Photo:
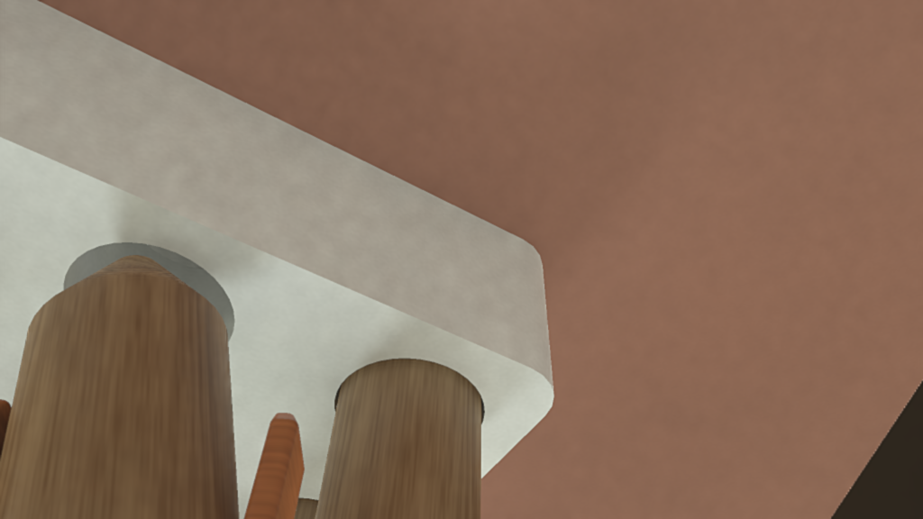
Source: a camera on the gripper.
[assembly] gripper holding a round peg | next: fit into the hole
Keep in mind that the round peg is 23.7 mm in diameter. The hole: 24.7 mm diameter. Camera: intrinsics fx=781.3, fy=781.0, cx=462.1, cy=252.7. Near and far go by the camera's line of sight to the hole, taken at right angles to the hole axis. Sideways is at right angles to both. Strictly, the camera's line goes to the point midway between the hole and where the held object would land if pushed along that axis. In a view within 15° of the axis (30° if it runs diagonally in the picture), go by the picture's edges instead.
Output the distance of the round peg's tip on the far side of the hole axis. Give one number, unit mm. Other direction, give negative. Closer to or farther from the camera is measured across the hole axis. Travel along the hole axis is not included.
-6
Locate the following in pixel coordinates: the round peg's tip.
(136, 274)
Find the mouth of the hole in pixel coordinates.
(150, 308)
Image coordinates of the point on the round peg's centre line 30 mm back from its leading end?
(124, 445)
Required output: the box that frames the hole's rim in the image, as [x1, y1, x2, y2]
[63, 242, 234, 365]
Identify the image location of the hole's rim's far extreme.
(124, 356)
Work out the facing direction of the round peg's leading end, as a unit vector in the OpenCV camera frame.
[-0.27, -0.62, 0.74]
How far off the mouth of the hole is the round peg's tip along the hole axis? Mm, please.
1 mm
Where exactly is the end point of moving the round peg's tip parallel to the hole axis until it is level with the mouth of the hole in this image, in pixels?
(138, 269)
